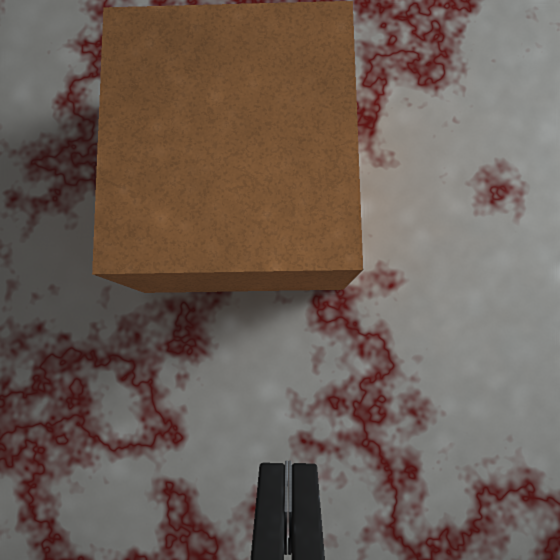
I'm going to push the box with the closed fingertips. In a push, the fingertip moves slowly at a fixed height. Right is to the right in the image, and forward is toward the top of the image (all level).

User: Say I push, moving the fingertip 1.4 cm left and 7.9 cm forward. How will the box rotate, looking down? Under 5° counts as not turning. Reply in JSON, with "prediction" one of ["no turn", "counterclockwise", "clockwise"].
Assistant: {"prediction": "no turn"}

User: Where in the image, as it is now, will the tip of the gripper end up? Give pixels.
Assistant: (238, 189)
